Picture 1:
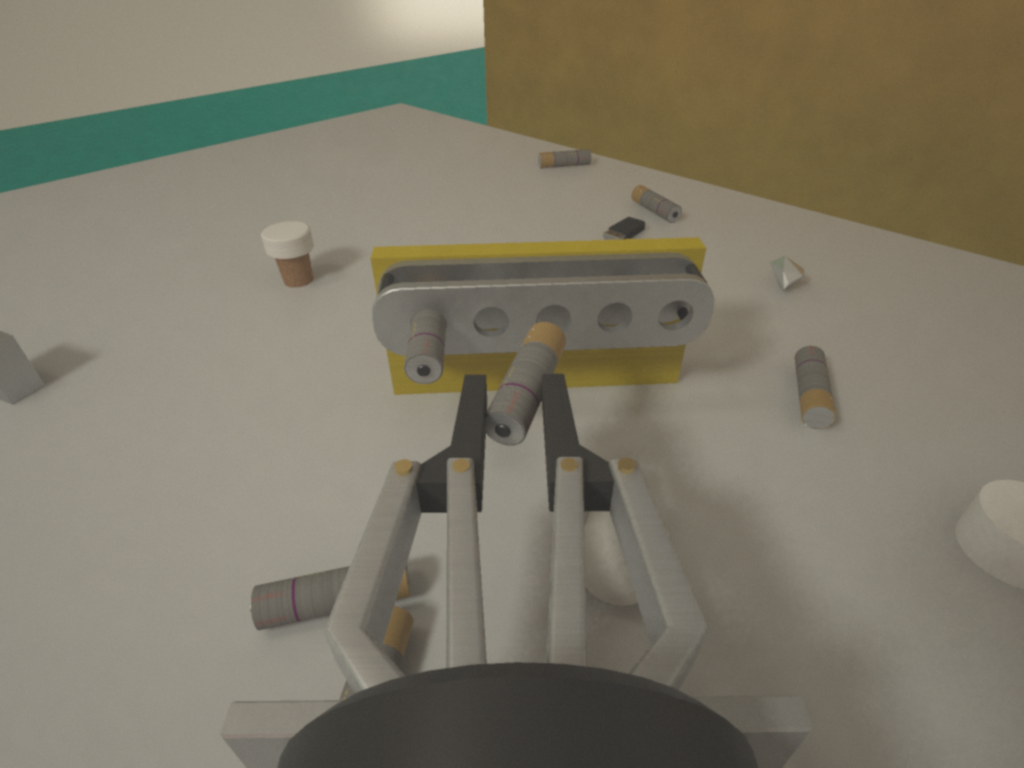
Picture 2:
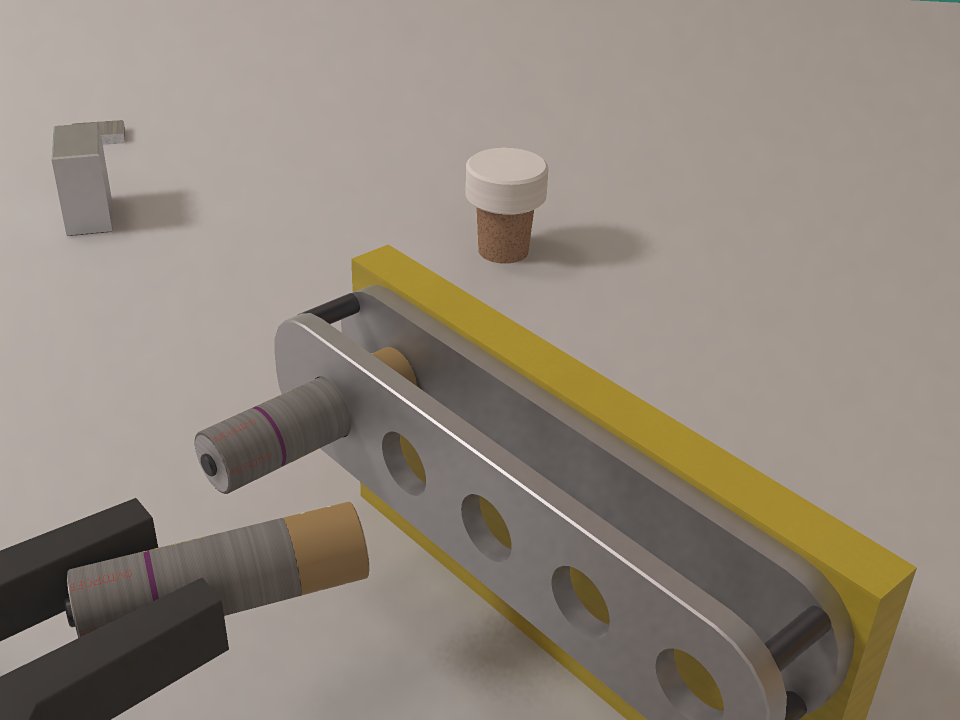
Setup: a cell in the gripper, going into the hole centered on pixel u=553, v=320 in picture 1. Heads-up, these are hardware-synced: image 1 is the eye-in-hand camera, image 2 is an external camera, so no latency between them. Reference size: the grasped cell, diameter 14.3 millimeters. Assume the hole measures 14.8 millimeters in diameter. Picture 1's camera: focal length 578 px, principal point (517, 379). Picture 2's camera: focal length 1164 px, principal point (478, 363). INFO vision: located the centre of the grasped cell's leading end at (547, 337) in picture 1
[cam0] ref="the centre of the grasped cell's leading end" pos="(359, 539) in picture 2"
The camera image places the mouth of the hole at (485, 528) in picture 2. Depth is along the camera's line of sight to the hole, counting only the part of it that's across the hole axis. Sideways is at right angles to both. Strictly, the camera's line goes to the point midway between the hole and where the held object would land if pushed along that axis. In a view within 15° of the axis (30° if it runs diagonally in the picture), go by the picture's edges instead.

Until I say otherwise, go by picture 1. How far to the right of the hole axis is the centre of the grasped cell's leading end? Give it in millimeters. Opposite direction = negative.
-3.6
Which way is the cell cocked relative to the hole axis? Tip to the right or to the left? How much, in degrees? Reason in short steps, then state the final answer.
Tip at (547, 337)
50 mm back along its center line: (503, 429)
If it were straight, that would be at (564, 431)
The difference has a component of 59.9 px to the left
At about 3.3 px/mm, that's 59.9 / 3.3 = 18.2 mm
Its back end leans asin(18.2 / 50) = 21° that way, so its tip points to the right
=> 21 degrees right
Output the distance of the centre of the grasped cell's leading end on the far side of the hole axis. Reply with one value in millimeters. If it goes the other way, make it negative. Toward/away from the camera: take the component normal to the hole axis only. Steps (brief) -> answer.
Picture 1: tip at (547, 337), hole at (553, 320)
Picture 2: tip at (359, 539), hole at (485, 528)
Let g be the gap along the axis, d the offset away from picture 1's camera, and s the offset to the right in picture 1
s ≈ -3.6 mm
In picture 1 it looks 5.9 mm out along the axis: 0.54 g + 0.84 d + 0.01 s = 5.9
In picture 2 it looks 20.8 mm out along the axis: 0.86 g + 0.33 d - 0.38 s = 20.8
Solving: g = 26.4 mm, d = -9.9 mm
=> -9.9
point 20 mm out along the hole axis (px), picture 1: (559, 347)
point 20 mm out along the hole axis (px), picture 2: (406, 575)
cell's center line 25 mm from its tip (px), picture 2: (222, 574)
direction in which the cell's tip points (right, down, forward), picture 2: [0.94, -0.20, 0.29]
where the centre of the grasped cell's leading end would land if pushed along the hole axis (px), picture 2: (468, 478)
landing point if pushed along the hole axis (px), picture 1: (540, 301)
